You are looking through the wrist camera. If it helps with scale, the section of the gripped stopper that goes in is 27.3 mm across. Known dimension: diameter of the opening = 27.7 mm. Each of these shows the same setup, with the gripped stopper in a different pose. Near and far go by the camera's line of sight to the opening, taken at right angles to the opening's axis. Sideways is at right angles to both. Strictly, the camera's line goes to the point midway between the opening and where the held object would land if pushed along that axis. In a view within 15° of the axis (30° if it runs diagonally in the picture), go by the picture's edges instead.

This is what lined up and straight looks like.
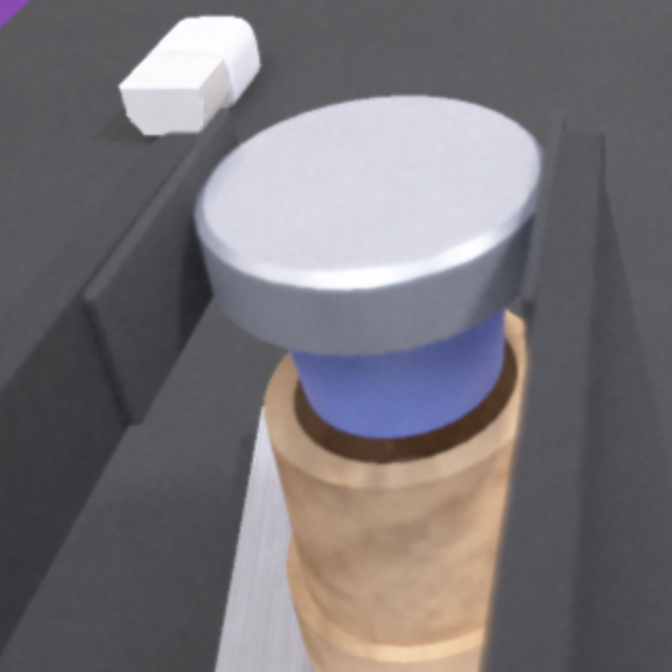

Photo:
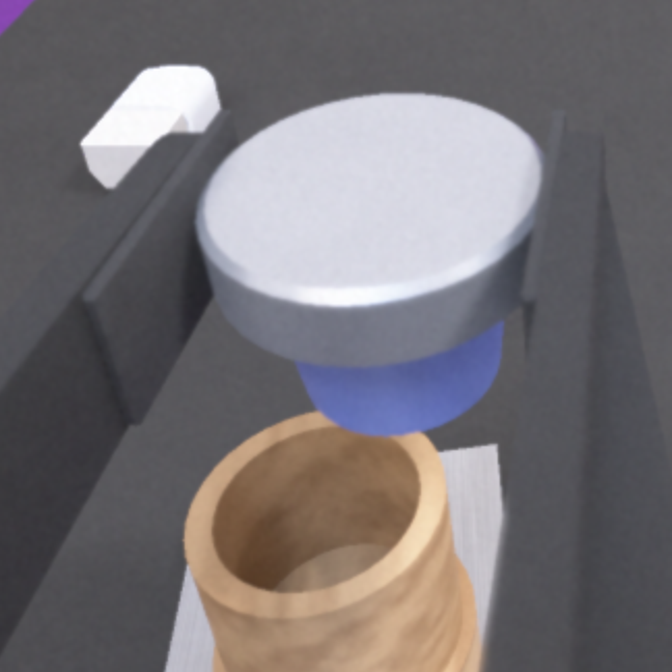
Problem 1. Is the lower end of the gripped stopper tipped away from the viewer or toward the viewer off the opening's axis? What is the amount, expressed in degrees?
2.0 degrees away
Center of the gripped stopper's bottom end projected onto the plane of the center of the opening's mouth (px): [425, 494]

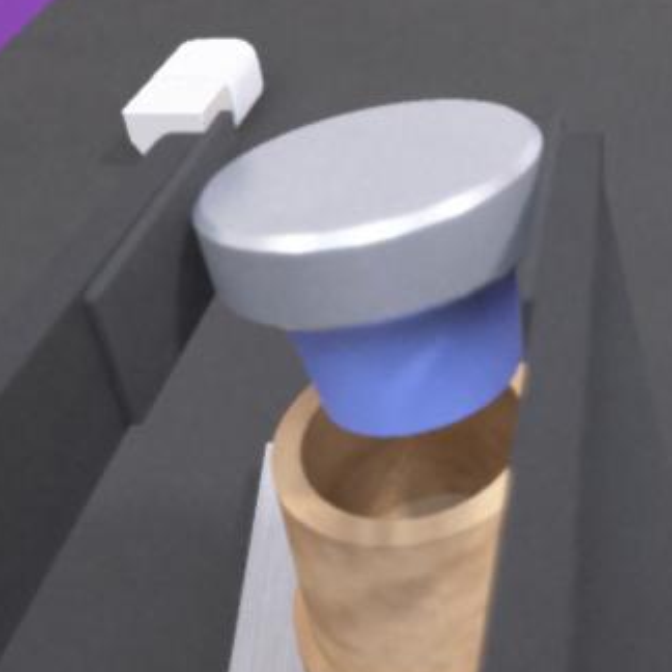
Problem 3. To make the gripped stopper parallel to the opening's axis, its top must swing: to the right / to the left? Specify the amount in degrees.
4.9 degrees right
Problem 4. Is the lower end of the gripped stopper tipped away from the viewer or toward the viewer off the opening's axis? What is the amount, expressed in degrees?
9.8 degrees toward
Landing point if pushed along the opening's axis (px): [431, 428]

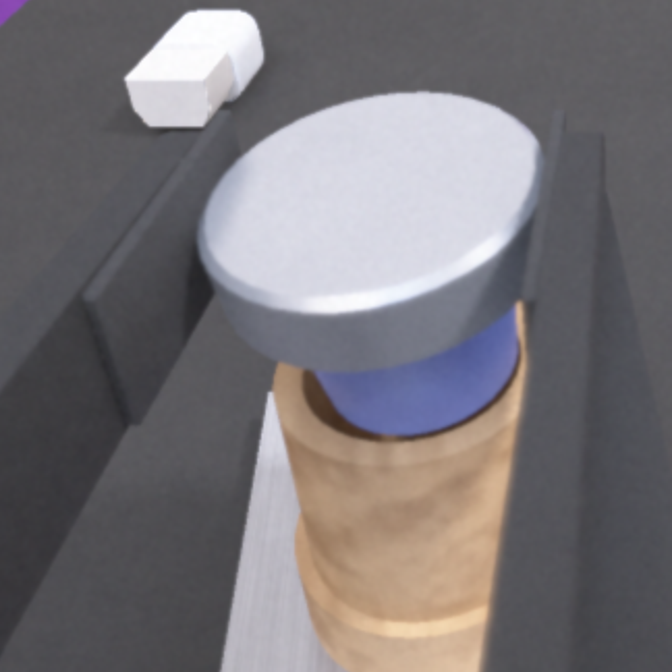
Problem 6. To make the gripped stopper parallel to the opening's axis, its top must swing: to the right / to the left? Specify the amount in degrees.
5.6 degrees right
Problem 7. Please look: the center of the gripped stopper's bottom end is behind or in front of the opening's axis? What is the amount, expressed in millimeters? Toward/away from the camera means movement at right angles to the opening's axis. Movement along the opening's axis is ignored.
1.5 mm in front
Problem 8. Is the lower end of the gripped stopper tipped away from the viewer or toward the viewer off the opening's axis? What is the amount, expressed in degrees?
3.8 degrees away
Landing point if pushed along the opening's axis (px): [424, 367]
